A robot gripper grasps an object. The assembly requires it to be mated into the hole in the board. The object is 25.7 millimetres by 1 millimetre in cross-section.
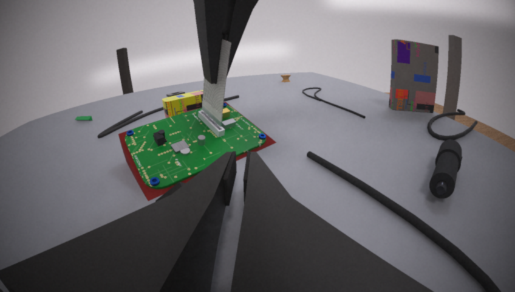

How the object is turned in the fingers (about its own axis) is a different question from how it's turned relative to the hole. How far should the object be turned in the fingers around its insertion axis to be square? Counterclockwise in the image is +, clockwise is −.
-6°
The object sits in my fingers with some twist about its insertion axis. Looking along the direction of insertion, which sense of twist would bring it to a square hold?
Clockwise
